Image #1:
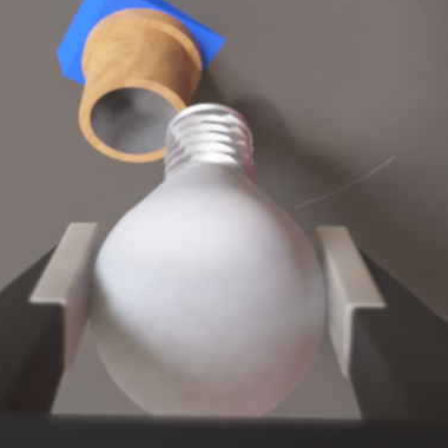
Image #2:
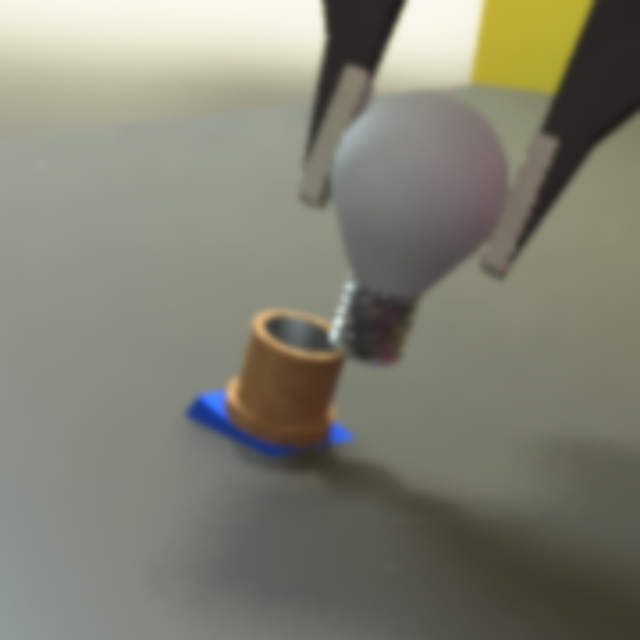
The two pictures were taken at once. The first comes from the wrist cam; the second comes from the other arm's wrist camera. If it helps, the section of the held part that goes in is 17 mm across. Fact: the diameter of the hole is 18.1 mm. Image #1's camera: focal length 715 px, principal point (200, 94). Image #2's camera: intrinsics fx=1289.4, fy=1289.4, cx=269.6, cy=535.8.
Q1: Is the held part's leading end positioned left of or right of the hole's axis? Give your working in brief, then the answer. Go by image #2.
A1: Leading end at (365, 349), hole at (301, 334)
Gap along the axis ≈ 2.6 mm
Pushed straight in, it lands at (361, 359)
Its miss has a component of 65.1 px right
Scale that way ≈ 4.45 px/mm
Offset = 65.1 / 4.45 = 14.6 mm
So: right
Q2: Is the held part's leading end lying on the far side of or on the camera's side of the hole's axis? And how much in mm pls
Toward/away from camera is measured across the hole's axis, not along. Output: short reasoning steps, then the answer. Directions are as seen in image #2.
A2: Image #2: leading end at (365, 349), hole at (301, 334)
Image #1: leading end at (209, 133), hole at (134, 122)
Let g be the gap along the axis, d the offset away from image #2's camera, and s the offset to the right in image #2
s ≈ 14.6 mm
In image #2 it looks 0.9 mm out along the axis: 0.91 g + 0.4 d - 0.01 s = 0.9
In image #1 it looks 0.4 mm out along the axis: 0.66 g - 0.7 d - 0.26 s = 0.4
Solving: g = 2.7 mm, d = -3.5 mm
So: camera's side, 3.5 mm
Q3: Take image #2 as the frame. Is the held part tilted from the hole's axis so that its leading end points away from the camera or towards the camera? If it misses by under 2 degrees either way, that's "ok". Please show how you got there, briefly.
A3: If it were straight, the held part would be seen about 66° from end-on
It's seen about 66° from end-on
Its tail end leans 66 - 66 = 0°
So: ok
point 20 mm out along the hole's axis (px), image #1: (124, 195)
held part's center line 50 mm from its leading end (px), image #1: (206, 367)
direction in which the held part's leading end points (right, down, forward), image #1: [0.02, -0.63, 0.78]
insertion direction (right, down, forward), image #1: [0.02, -0.63, 0.78]
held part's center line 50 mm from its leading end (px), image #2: (436, 130)
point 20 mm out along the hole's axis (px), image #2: (325, 252)
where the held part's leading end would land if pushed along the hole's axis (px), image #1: (209, 124)
